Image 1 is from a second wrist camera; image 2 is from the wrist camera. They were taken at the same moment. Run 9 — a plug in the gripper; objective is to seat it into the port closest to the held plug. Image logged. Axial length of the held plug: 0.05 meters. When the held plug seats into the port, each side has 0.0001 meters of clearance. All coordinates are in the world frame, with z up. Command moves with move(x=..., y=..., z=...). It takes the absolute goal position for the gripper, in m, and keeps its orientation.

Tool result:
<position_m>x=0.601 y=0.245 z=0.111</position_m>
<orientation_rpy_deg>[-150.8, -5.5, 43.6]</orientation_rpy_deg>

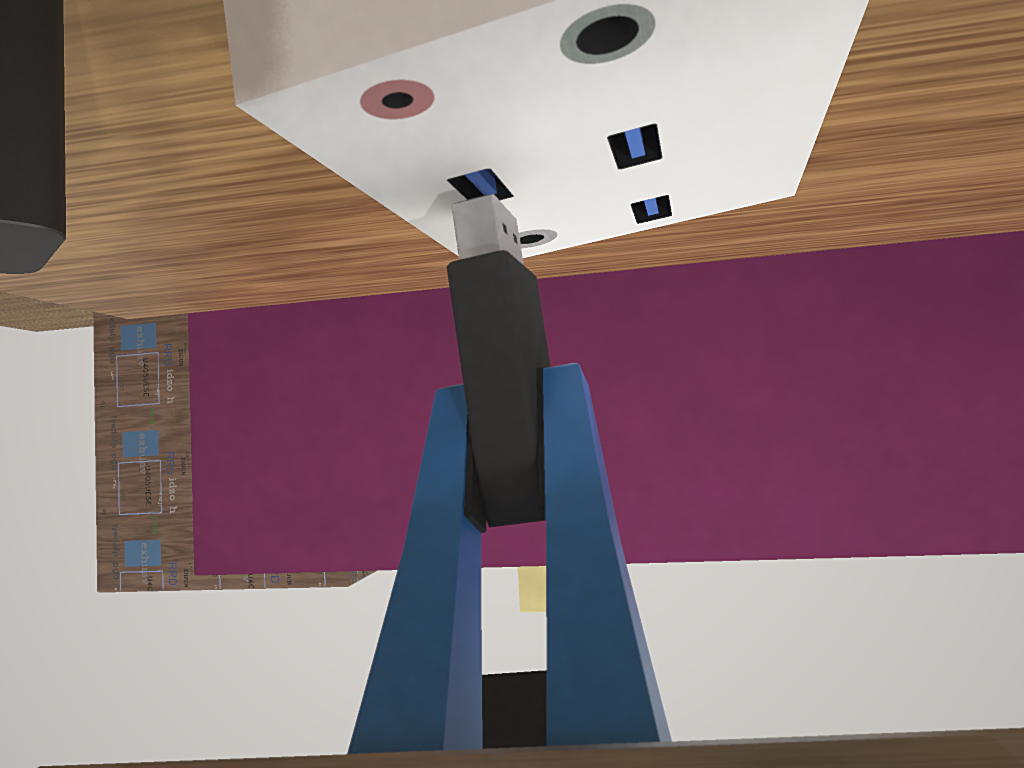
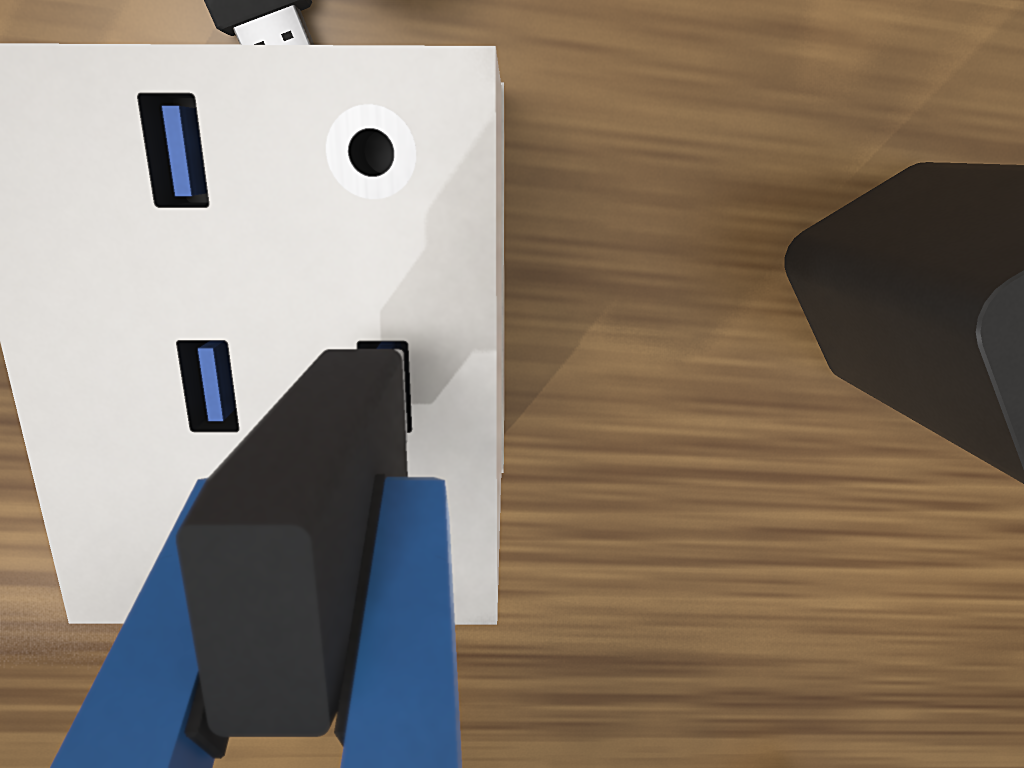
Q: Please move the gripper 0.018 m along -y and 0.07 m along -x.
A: move(x=0.531, y=0.227, z=0.111)
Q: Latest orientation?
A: [-150.8, -5.5, 43.6]
